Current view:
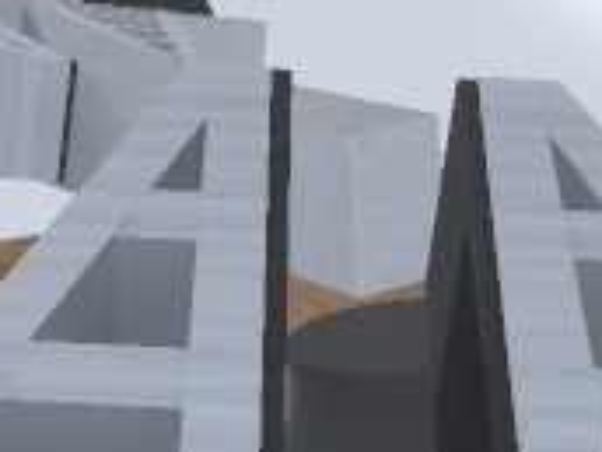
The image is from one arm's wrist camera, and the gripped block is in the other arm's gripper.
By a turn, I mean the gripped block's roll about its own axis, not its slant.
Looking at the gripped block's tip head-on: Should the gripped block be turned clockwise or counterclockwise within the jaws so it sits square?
clockwise
